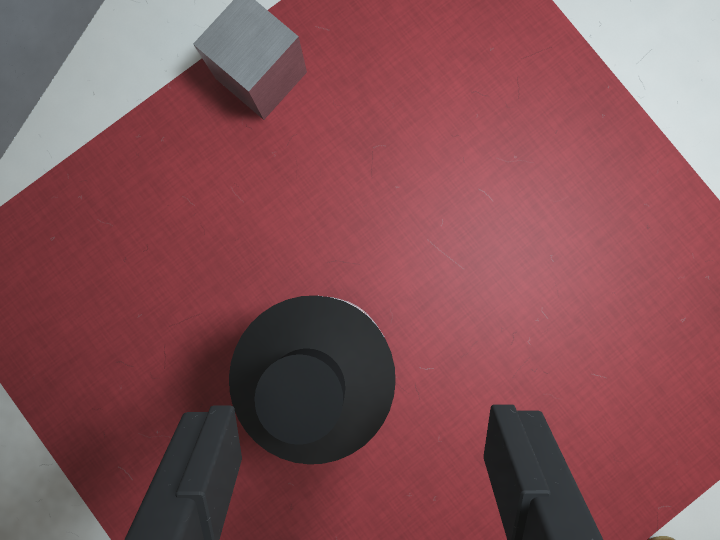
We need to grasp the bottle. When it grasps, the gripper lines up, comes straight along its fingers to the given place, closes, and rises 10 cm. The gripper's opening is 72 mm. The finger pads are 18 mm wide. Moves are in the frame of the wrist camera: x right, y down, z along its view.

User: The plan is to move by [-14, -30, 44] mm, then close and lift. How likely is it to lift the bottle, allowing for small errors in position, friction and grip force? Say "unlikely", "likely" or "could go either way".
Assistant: could go either way

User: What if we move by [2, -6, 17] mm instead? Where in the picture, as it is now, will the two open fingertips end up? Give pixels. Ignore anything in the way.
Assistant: [258, 395] and [479, 394]

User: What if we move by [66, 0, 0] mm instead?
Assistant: [466, 432] and [714, 431]

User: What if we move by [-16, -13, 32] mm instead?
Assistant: [217, 365] and [419, 364]

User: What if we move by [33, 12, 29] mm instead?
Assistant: [353, 440] and [559, 439]
